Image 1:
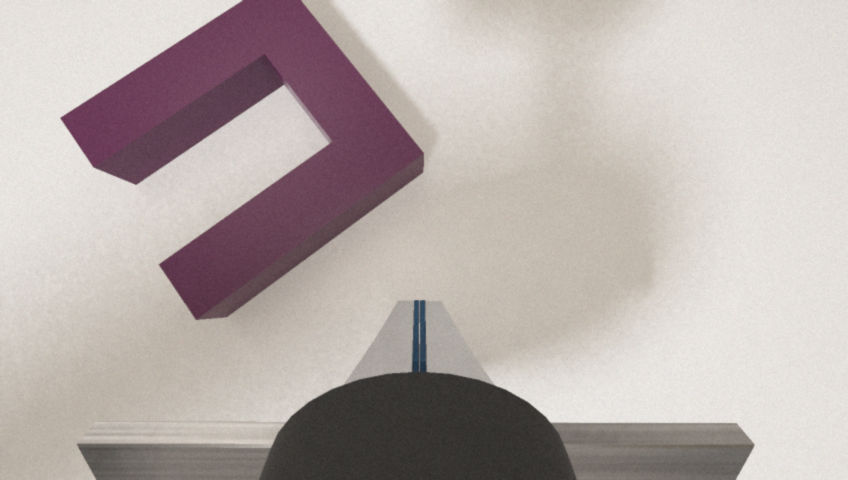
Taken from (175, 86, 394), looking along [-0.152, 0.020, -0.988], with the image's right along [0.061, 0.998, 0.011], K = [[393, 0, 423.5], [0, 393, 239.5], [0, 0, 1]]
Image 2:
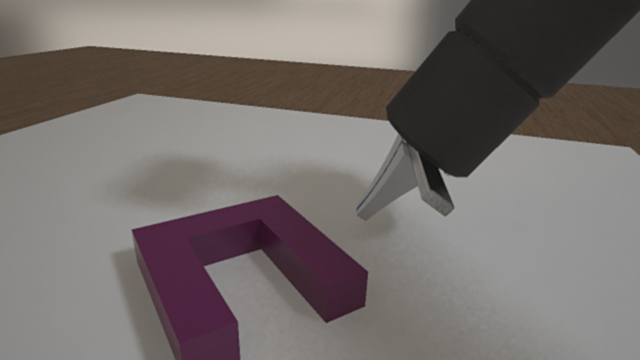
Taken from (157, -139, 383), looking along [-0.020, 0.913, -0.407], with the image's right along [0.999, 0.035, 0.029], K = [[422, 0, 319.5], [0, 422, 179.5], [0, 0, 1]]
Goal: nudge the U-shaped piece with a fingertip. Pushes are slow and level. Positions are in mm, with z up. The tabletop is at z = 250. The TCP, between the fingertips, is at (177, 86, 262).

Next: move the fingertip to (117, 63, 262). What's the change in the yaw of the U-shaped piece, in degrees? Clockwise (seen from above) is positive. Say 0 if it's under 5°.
-15

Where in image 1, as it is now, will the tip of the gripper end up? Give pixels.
(345, 138)

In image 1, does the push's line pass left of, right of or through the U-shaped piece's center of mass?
Right of it

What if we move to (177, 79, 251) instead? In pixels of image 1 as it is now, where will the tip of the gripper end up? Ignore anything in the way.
(400, 308)
